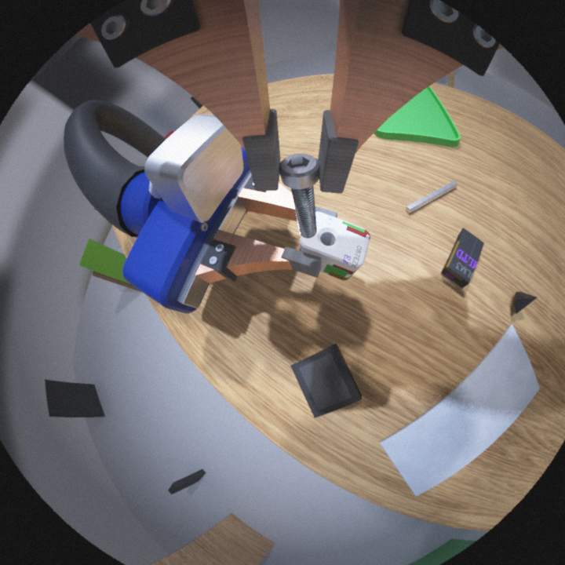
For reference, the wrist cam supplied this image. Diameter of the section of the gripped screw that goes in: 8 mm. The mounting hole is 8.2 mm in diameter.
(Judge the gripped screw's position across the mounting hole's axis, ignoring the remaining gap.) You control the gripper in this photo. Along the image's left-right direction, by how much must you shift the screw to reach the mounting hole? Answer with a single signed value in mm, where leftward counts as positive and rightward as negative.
-10.0 mm
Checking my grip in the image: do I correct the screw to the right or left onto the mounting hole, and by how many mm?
Right, 10.0 mm
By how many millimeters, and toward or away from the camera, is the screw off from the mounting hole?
5.9 mm toward the camera.
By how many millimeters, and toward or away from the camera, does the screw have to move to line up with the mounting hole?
5.9 mm away from the camera.
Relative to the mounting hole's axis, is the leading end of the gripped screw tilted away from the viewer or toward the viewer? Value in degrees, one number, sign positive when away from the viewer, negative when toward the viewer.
-4.0
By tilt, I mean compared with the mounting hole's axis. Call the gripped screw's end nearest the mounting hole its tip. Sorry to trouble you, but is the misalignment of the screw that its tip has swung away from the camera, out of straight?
No
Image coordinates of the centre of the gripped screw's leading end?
[308, 231]
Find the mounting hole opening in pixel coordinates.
[328, 237]
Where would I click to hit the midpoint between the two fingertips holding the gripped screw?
[299, 174]
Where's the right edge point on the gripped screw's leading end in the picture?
[316, 233]
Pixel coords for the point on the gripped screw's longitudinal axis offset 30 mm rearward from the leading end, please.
[301, 181]
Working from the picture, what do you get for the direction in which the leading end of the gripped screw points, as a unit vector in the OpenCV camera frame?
[0.18, 0.34, 0.92]
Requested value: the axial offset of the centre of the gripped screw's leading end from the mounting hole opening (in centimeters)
1.12 cm
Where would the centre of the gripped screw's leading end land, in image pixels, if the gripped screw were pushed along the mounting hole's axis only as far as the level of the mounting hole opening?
[306, 242]
